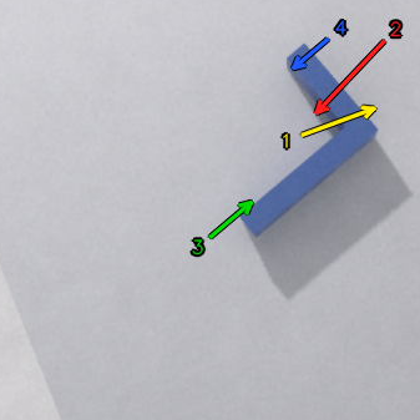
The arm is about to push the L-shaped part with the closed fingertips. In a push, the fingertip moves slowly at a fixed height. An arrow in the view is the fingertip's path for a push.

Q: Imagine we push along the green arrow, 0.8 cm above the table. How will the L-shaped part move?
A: It slides along with almost no turn.
